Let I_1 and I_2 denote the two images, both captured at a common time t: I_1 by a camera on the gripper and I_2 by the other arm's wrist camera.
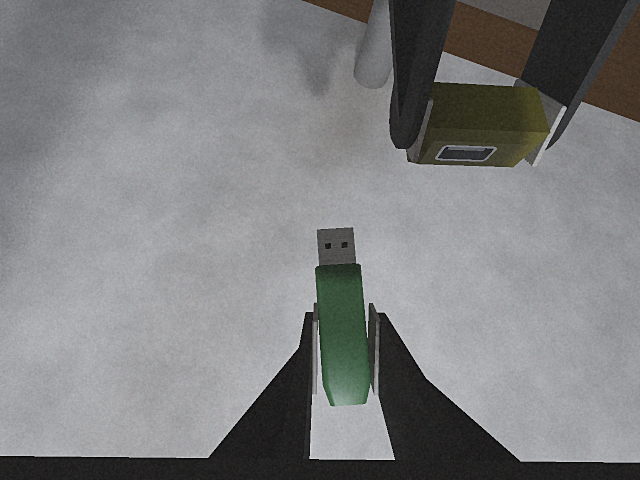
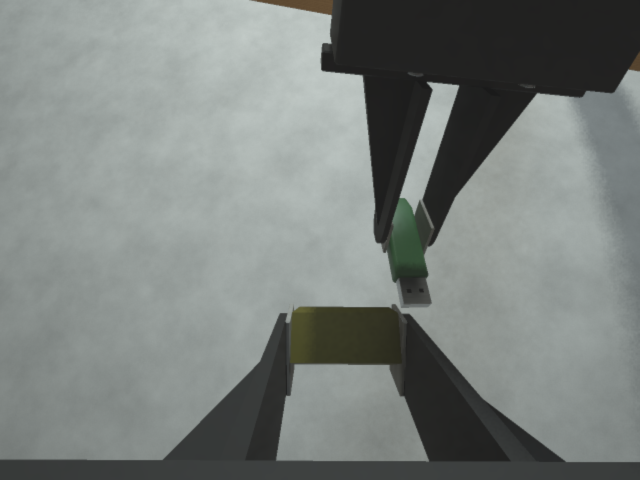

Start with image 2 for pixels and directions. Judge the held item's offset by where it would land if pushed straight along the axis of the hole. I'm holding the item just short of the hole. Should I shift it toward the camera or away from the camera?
I should shift it toward the camera.
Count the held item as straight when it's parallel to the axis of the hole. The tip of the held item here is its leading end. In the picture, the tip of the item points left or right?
right
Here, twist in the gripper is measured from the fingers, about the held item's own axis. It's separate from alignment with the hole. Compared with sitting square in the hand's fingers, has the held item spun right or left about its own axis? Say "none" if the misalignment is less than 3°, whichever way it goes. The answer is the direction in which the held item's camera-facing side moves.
none
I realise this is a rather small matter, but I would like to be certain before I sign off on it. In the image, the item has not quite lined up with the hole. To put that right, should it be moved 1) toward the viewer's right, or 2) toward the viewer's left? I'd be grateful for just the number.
2
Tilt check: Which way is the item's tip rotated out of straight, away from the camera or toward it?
The tip is rotated 9° toward the camera.
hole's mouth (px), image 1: (465, 153)
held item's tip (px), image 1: (334, 229)
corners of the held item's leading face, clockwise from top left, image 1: (316, 229), (353, 226), (351, 229), (316, 231)
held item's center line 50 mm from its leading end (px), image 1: (346, 388)
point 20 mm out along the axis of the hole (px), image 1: (479, 226)
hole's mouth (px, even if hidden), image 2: (353, 309)
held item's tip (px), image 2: (416, 305)
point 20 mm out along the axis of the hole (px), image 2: (351, 249)
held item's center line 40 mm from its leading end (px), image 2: (399, 225)
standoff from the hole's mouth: 8 mm
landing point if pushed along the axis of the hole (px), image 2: (418, 324)
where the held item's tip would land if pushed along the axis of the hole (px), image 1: (333, 208)
